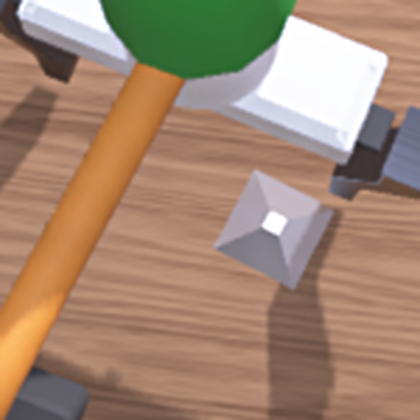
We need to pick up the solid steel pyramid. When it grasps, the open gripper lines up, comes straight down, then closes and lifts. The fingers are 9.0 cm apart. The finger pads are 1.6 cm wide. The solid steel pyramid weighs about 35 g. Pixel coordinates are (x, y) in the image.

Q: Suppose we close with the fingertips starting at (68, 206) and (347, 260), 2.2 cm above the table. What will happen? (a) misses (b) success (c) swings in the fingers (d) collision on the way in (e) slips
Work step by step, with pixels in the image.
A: Way in: clear.
Between the pads: nothing. They close 0.9 cm short of it.
Answer: a
